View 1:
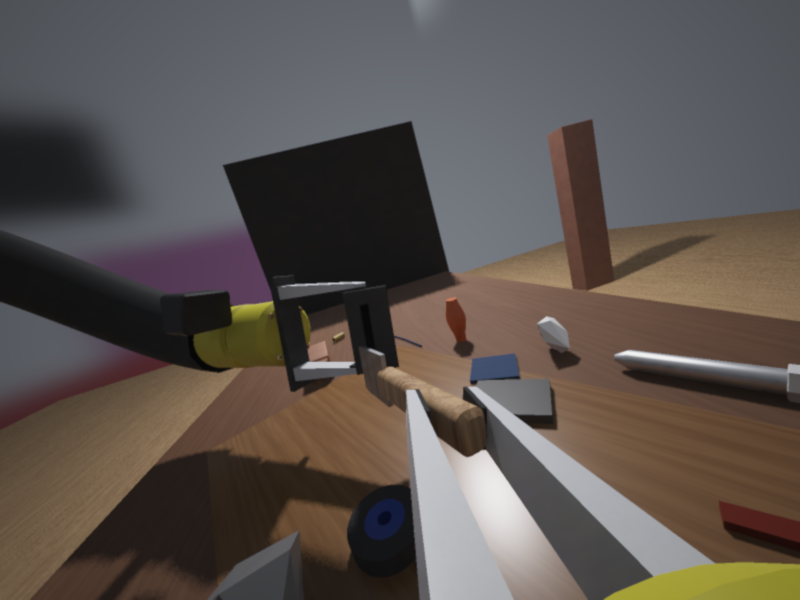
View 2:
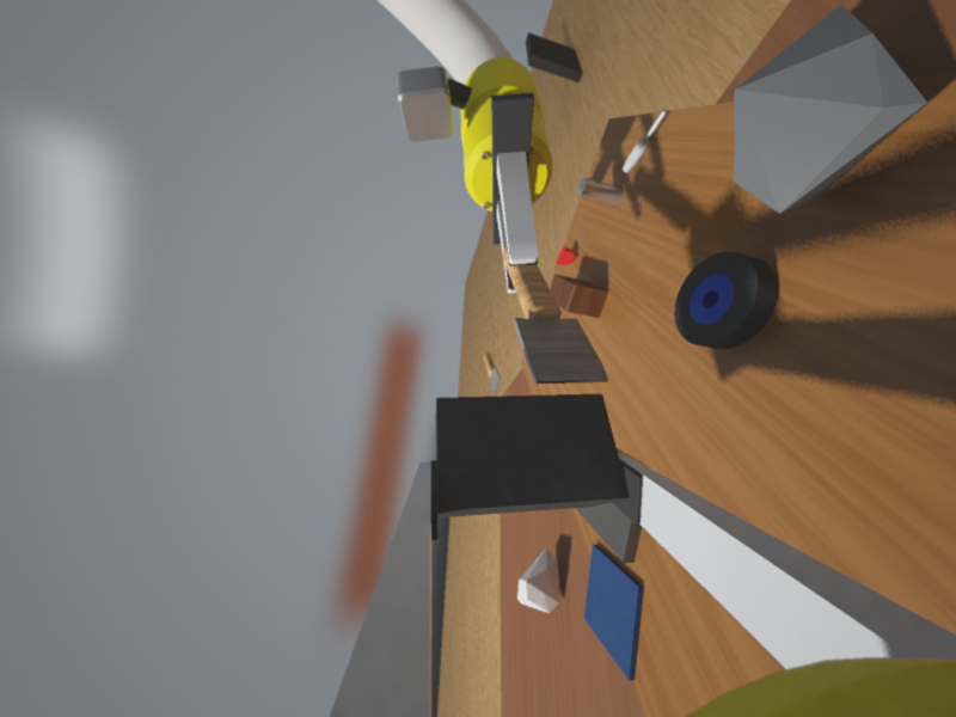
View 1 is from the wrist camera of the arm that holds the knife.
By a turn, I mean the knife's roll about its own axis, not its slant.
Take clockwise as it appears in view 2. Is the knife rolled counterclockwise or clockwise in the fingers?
Clockwise
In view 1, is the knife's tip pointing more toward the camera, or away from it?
Away
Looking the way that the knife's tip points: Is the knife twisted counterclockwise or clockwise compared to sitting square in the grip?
Counterclockwise
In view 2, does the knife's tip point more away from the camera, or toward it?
Toward
